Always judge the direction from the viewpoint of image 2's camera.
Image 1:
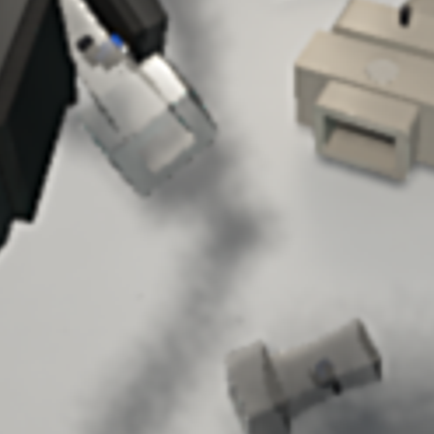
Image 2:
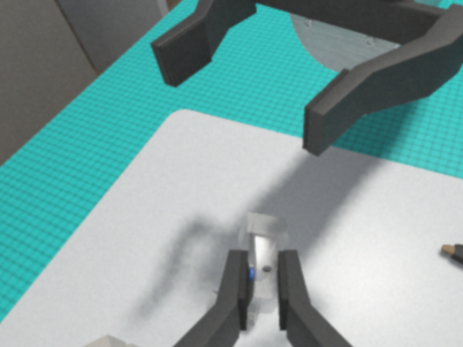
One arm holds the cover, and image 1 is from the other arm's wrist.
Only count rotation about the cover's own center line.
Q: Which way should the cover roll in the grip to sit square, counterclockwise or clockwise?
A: Counterclockwise
